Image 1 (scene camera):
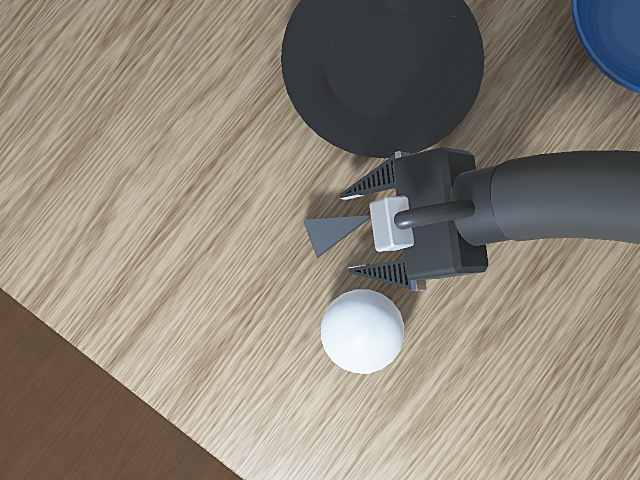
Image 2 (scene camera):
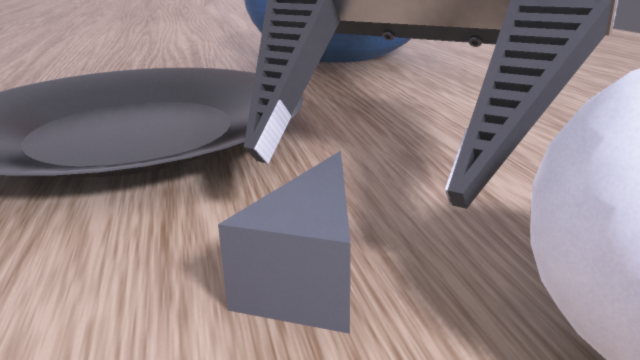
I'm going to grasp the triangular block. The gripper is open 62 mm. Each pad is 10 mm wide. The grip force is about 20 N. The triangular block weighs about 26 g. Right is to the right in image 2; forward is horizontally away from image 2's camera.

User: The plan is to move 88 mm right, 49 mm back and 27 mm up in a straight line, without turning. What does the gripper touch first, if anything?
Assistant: The ball
